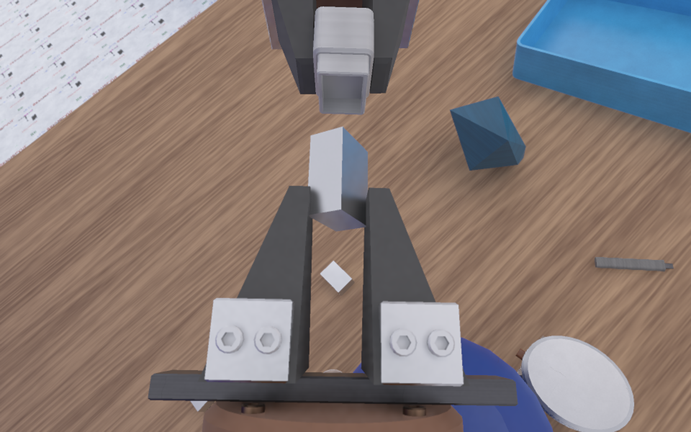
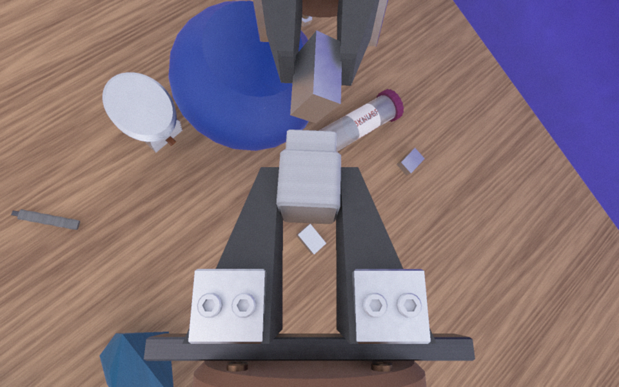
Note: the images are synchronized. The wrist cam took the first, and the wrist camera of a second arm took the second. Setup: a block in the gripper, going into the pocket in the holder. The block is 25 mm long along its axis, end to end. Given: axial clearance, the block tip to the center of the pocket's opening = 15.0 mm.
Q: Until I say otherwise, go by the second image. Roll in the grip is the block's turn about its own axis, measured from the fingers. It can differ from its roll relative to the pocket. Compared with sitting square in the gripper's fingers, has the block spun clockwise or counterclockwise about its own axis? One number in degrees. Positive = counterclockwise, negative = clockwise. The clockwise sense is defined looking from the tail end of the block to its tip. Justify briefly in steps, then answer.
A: Across its tip, its midline runs from (301, 105) to (327, 114)
Square in the fingers, that would run from (299, 109) to (330, 110)
So it's rolled about 30° counterclockwise
So: 30
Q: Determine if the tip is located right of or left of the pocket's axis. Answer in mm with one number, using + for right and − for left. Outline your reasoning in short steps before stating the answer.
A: Tip at (314, 109), pocket at (311, 144)
Gap along the axis ≈ 15.0 mm
Pushed straight in, it lands at (312, 149)
Its miss has a component of 1.2 px right
Scale that way ≈ 3.0 px/mm
Offset = 1.2 / 3.0 = 0.4 mm
So: 0.4
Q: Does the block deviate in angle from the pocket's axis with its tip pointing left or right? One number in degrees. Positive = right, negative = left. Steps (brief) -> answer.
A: Tip at (314, 109)
20 mm back along its center line: (316, 61)
If it were straight, that would be at (317, 61)
The difference has a component of 0.0 px left
At about 2.73 px/mm, that's 0.0 / 2.73 = 0.0 mm
Its tail end leans asin(0.0 / 20) = 0° that way
So: 0
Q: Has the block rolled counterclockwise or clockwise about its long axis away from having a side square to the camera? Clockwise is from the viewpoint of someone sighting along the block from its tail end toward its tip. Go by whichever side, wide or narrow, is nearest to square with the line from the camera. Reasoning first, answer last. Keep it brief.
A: Across its tip, its midline runs from (301, 105) to (327, 114)
Square to the camera, that would run from (299, 109) to (330, 110)
So it's rolled about 29° counterclockwise
So: counterclockwise
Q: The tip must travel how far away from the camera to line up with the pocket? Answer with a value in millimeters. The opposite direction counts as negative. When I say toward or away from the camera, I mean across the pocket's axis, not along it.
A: -3.7
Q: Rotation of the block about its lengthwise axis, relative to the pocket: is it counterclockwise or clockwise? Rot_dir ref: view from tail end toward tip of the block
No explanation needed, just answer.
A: counterclockwise
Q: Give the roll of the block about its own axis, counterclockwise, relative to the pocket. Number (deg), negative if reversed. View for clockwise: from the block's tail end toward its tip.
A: 30
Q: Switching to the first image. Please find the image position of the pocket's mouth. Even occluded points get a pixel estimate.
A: (342, 95)
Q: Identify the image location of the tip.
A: (340, 143)
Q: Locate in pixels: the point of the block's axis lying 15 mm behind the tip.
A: (339, 188)
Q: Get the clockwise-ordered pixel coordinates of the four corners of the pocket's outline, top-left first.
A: (321, 75), (364, 76), (361, 113), (323, 112)
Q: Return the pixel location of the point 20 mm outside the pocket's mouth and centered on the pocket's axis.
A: (341, 152)
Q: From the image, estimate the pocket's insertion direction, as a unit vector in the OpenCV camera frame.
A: [0.02, -0.94, 0.34]
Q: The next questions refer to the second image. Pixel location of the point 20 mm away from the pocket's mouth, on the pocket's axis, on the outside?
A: (314, 91)
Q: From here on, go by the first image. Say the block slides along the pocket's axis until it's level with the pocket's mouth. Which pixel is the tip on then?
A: (341, 102)
